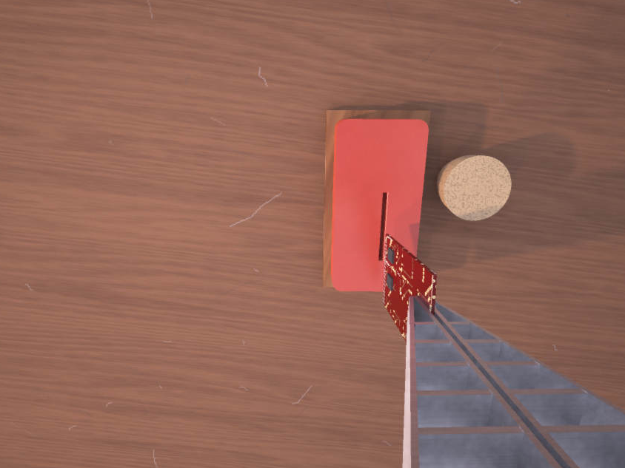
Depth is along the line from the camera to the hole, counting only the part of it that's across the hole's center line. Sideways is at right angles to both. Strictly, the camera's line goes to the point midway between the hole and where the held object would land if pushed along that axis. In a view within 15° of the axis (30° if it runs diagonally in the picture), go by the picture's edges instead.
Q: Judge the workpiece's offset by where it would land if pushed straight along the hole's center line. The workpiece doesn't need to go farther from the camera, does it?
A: No, it doesn't.

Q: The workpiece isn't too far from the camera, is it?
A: Yes, it is.

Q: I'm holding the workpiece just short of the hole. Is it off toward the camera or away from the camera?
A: It's off away from the camera.

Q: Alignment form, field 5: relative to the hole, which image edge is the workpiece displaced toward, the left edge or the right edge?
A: Left edge

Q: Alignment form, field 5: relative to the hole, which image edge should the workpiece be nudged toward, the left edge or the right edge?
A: Right edge

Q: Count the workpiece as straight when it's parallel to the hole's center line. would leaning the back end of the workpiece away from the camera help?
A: yes

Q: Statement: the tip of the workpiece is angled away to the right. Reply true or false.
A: false
